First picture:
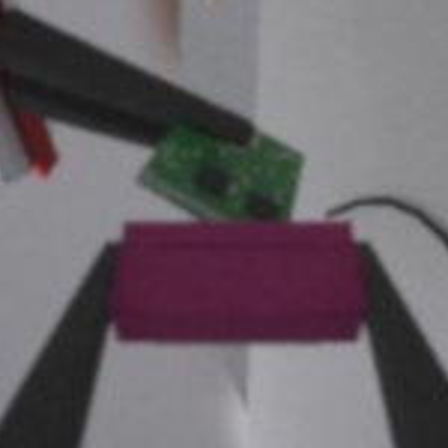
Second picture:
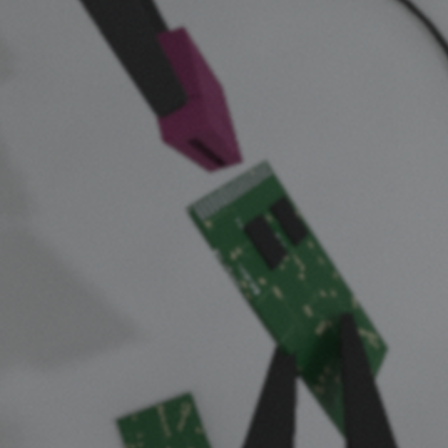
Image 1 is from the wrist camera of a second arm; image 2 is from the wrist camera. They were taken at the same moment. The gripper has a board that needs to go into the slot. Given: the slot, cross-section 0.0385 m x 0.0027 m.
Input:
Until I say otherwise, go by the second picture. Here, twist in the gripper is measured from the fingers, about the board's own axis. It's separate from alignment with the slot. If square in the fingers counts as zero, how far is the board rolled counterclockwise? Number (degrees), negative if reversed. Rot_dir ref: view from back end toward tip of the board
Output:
23

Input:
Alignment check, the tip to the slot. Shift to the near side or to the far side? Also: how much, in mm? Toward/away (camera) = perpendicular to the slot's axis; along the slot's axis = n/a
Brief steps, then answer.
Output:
The second picture: tip at (230, 181), slot at (209, 154)
The first picture: tip at (208, 221), slot at (237, 237)
Let g be the gap along the axis, d the offset away from the second picture's camera, and s the offset to the right in the second picture
s ≈ 3.0 mm
In the second picture it looks 7.0 mm out along the axis: 0.98 g + 0.22 d = 7.0
In the first picture it looks -6.5 mm across the axis (right is positive): 0.99 d + 0.14 s = -6.5
Solving: g = 8.7 mm, d = -7.0 mm
Answer: far side, 7.0 mm

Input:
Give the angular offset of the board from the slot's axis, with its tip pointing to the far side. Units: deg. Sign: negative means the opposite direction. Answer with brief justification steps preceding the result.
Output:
If it were straight, the board would be seen about 81° from end-on
It's seen about 89° from end-on
Its back end leans 89 - 81 = 8° to the far side, so its tip points to the near side
Answer: -8

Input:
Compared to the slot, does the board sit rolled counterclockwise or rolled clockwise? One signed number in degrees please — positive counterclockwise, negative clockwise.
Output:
27
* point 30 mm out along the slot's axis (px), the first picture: (237, 147)
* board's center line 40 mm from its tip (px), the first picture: (238, 152)
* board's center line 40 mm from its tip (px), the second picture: (324, 324)
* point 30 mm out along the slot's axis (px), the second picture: (243, 274)
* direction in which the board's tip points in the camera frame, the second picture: [-0.54, -0.84, -0.07]
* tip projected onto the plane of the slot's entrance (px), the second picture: (220, 145)
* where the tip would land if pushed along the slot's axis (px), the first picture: (206, 250)

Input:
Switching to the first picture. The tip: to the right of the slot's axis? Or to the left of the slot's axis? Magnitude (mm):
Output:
left, 6.4 mm

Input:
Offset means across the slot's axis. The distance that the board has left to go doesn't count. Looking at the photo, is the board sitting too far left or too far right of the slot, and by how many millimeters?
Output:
Too far left, 6.4 mm

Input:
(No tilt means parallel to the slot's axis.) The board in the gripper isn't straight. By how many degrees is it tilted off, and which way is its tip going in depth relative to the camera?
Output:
16°, tip toward the camera

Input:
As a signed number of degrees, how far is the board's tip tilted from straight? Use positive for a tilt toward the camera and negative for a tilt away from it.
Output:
+16°
